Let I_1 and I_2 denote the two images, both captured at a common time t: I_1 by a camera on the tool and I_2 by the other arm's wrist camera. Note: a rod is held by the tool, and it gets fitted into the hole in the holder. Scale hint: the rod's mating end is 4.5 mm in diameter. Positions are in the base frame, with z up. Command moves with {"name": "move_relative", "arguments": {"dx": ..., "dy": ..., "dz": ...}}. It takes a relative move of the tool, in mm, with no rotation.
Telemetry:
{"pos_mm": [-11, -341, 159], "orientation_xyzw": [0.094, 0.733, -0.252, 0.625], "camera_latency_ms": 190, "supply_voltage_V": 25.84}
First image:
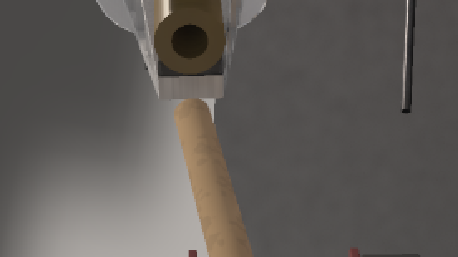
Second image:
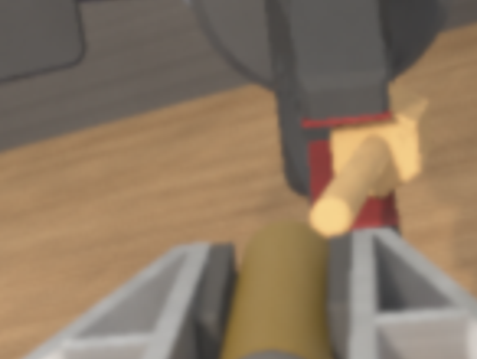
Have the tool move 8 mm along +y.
{"name": "move_relative", "arguments": {"dx": 0, "dy": 8, "dz": 0}}
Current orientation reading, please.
[0.094, 0.733, -0.252, 0.625]
